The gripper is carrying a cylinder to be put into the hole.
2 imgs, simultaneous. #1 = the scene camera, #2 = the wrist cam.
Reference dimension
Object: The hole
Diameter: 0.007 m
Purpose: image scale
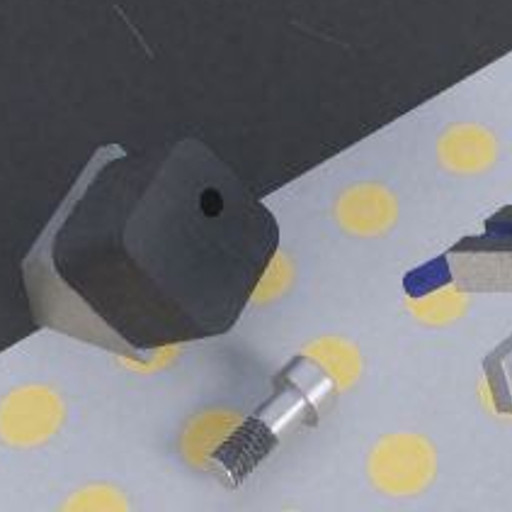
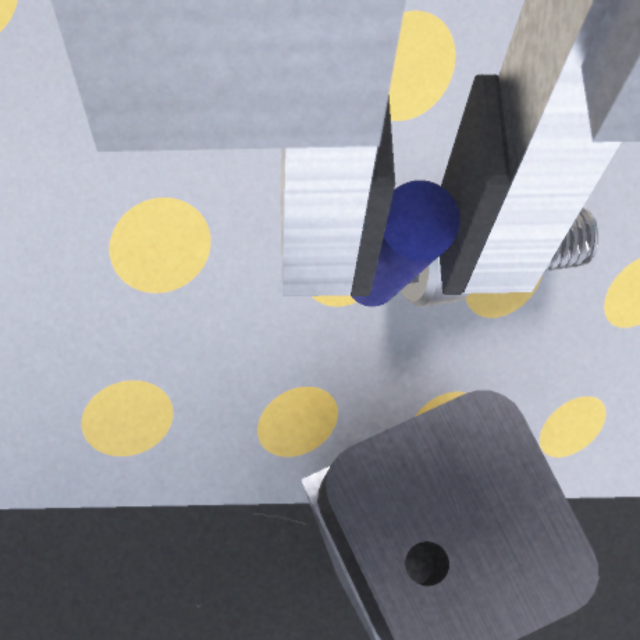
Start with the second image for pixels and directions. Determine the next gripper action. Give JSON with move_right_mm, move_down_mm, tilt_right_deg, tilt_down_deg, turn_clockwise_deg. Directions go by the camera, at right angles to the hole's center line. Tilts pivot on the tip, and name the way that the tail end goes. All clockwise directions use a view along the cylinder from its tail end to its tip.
{"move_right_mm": 12.4, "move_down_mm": 33.3, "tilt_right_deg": 0, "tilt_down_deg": -10, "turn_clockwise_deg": 0}
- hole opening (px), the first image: (211,202)
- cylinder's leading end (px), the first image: (414,284)
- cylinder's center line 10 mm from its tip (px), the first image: (440,271)
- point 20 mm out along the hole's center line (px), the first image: (264,189)
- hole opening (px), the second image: (427,563)
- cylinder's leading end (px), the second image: (372,279)
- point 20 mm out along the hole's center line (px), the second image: (451,562)
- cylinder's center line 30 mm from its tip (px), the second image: (410,231)
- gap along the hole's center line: 41.0 mm
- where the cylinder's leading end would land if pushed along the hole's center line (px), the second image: (345,357)
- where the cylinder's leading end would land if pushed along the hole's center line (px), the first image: (300,307)
